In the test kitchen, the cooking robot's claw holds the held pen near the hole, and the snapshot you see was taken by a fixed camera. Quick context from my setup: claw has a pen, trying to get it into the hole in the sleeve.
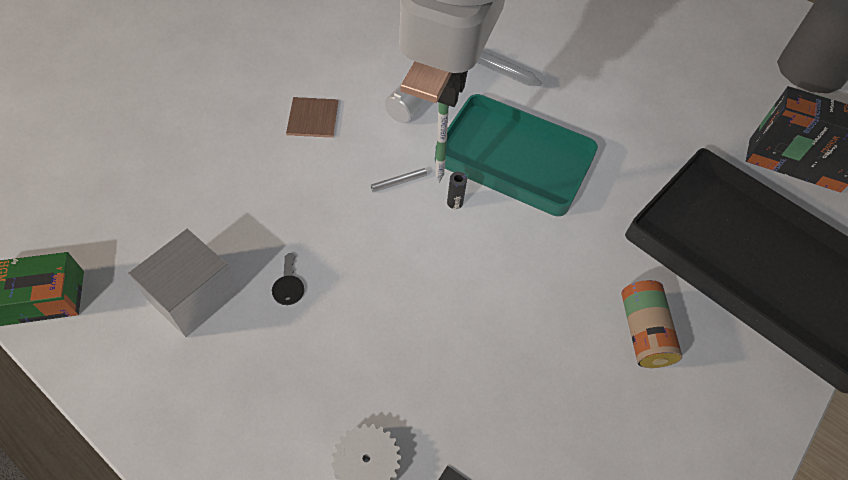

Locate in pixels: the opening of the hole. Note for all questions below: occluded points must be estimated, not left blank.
(458, 178)

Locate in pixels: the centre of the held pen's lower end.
(439, 182)

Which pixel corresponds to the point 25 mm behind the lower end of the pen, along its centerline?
(440, 162)

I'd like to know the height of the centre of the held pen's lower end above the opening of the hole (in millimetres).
1.4 mm

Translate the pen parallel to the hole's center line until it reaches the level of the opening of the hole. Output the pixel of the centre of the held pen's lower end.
(439, 183)

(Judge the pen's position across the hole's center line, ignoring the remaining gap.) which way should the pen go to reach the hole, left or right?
right

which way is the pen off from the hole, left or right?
left

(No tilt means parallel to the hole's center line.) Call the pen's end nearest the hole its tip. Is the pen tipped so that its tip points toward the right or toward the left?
Its tip points toward the right.

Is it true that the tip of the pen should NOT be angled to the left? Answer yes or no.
no

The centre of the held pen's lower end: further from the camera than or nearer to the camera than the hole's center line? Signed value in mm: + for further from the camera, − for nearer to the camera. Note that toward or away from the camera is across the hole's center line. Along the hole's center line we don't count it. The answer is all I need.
-8.4

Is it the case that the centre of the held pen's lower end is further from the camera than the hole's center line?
No

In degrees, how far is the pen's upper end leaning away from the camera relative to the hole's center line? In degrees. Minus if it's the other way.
3

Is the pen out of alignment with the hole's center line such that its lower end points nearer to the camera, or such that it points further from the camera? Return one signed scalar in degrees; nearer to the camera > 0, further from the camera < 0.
3
